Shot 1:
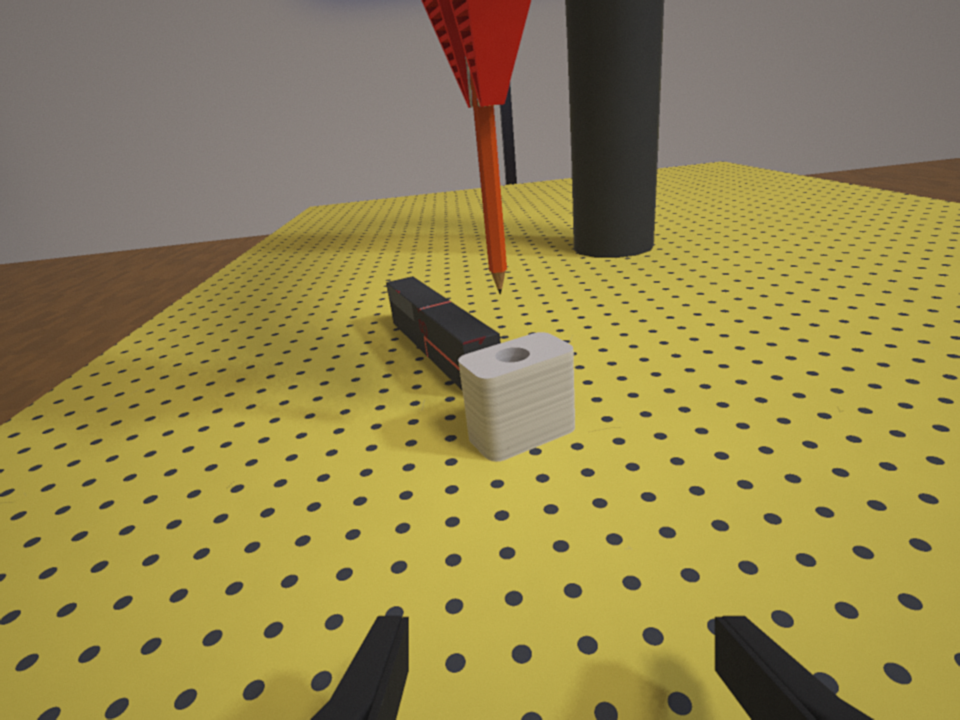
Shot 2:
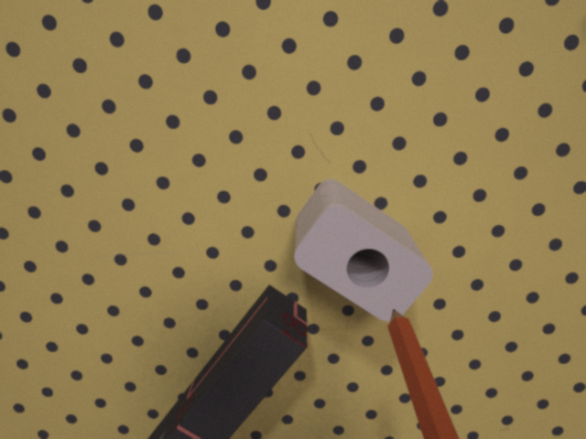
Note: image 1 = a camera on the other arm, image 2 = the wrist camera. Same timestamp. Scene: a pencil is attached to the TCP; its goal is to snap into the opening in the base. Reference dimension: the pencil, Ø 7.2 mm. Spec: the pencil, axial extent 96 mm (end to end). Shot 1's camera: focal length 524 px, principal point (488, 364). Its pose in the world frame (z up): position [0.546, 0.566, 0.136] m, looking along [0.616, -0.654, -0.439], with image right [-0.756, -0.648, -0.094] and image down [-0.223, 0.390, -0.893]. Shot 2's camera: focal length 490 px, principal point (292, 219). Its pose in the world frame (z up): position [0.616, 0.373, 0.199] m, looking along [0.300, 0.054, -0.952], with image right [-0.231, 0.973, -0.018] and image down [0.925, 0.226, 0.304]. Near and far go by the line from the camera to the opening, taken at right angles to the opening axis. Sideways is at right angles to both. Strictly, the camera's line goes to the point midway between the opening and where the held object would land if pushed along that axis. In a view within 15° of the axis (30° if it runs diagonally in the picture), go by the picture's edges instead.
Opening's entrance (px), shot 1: (512, 354)
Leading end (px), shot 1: (500, 294)
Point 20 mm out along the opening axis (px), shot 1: (508, 310)
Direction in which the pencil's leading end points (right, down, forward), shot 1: [0.10, 0.89, 0.44]
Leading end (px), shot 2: (393, 310)
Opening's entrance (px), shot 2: (367, 268)
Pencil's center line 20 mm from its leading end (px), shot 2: (407, 347)
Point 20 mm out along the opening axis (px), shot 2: (376, 294)
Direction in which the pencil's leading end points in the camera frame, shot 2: [0.02, -0.30, 0.95]
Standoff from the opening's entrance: 28.4 mm
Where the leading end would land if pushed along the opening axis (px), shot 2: (379, 271)
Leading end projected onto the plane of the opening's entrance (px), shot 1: (505, 358)
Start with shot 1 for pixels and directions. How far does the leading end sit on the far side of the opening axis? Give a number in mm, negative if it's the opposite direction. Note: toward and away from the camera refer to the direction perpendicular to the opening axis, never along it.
-3.1
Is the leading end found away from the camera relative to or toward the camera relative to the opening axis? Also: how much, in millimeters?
Toward, 3.1 mm
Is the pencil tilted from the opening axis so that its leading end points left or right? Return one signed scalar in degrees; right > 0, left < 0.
0.0
